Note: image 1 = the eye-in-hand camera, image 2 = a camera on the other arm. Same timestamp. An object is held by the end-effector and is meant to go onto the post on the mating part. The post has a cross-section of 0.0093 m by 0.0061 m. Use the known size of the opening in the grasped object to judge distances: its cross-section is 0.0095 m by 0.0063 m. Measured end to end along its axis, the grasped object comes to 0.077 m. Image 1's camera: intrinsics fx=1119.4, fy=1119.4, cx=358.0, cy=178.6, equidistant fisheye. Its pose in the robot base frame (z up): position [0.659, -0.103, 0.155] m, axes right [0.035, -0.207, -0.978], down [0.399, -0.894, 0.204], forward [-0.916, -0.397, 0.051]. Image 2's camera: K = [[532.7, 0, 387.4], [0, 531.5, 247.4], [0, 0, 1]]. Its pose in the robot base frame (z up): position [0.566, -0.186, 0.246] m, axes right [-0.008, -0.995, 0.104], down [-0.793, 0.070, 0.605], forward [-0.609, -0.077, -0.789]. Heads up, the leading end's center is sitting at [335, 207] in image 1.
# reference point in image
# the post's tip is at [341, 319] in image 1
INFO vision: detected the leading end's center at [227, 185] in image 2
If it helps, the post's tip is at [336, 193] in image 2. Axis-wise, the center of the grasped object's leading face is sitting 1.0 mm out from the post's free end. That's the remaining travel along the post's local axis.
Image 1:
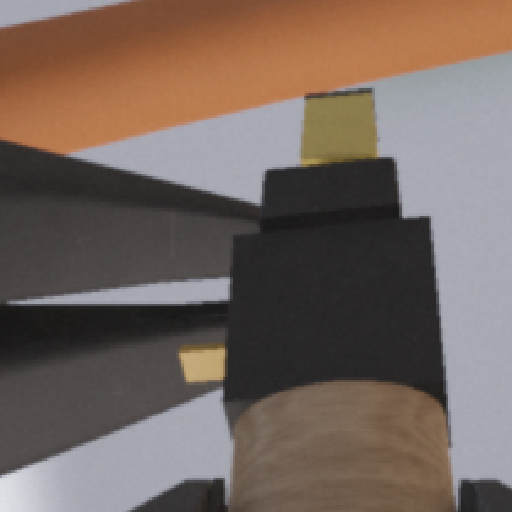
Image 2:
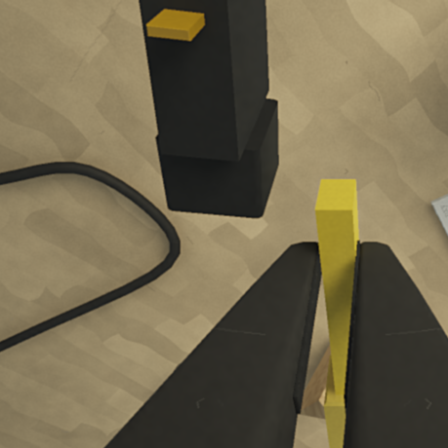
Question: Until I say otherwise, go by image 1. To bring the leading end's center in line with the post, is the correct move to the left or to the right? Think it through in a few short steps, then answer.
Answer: Leading end at [335, 207], post at [341, 319]
Gap along the axis ≈ 1.0 mm
Pushed straight on, it lands at [335, 204]
Its miss has a component of 6.6 px to the left
Scale that way ≈ 7.08 px/mm
Offset = 6.6 / 7.08 = 0.9 mm
Answer: right

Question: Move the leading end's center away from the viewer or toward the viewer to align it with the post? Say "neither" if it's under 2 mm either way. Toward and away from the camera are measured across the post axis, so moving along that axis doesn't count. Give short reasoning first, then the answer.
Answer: Image 1: leading end at [335, 207], post at [341, 319]
Image 2: leading end at [227, 185], post at [336, 193]
Let g be the gap along the axis, d the offset away from image 1's camera, and s the offset to the right in image 1
s ≈ -0.9 mm
In image 1 it looks -15.2 mm out along the axis: 0.51 g + 0.86 d = -15.2
In image 2 it looks 2.7 mm out along the axis: 0.84 g - 0.13 d + 0.53 s = 2.7
Solving: g = 1.0 mm, d = -18.2 mm
Answer: away

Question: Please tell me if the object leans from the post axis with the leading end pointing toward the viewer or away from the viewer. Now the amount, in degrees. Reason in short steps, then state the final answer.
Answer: If it were straight, the object would be seen about 25° from end-on
It's seen about 32° from end-on
Its rear end leans 32 - 25 = 7° away from the viewer, so its leading end points toward the viewer
Answer: 7 deg toward

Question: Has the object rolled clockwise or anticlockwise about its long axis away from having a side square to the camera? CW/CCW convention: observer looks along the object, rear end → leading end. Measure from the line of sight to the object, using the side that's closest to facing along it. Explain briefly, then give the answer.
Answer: Across its leading end, its midline runs from [270, 214] to [400, 201]
Square to the camera, that would run from [269, 208] to [400, 206]
So it's rolled about 6° anticlockwise
Answer: anticlockwise

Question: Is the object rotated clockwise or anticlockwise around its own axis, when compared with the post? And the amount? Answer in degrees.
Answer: 1 deg anticlockwise
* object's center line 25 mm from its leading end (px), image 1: [337, 320]
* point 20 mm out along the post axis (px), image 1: [341, 398]
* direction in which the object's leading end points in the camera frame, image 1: [-0.03, -0.51, 0.86]
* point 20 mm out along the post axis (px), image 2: [326, 77]
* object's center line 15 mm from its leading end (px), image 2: [220, 101]
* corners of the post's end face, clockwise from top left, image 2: [321, 179], [355, 179], [352, 209], [314, 209]
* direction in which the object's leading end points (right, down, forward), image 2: [-0.12, 0.77, 0.62]
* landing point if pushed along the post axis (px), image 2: [228, 190]

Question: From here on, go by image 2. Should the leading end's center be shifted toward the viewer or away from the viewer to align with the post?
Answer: toward
